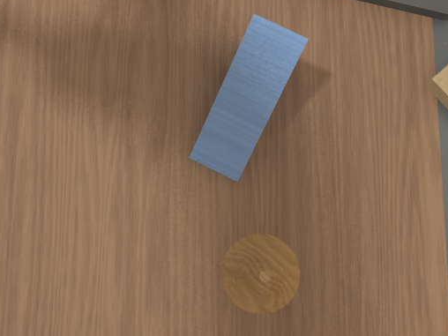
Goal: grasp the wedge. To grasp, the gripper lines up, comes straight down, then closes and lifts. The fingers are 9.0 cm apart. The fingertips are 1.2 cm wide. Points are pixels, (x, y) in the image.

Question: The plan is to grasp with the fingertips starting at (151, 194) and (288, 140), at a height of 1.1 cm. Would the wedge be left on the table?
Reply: Yes.
